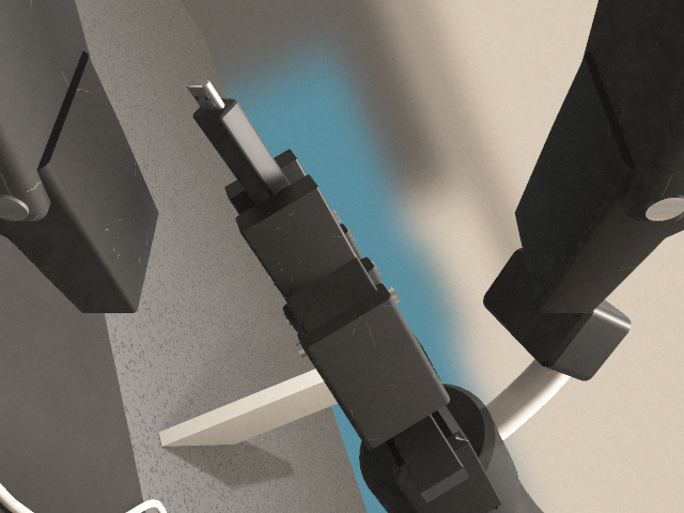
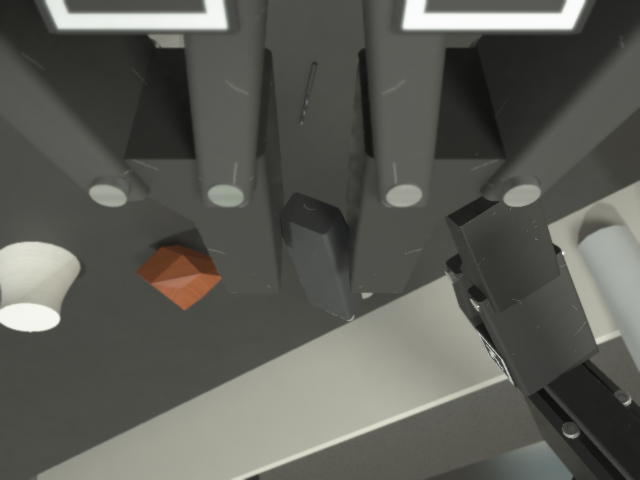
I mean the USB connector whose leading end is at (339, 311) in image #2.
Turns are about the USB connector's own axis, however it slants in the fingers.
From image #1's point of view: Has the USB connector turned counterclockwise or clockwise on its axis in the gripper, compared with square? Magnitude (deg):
30° counterclockwise
